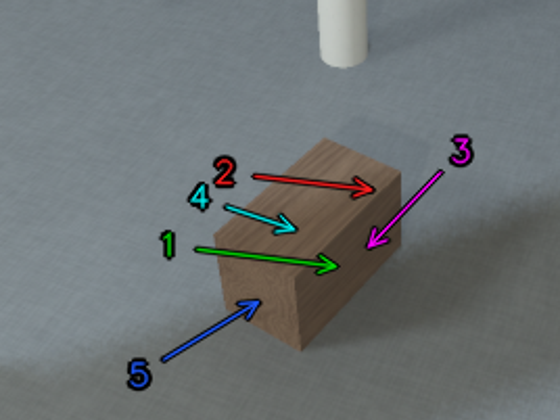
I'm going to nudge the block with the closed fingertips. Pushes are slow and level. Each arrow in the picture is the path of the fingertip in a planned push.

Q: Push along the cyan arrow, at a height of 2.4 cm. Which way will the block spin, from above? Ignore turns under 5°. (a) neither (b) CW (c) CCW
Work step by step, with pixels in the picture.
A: The push goes from (226, 206) to (293, 229).
In the picture, it goes mostly right.
The center of mass is at (313, 240). Projected to the push's height, it's at (312, 235).
The push's line passes through the center of mass.
Pushing right, through the center of mass, slides it with almost no turn.
Answer: a
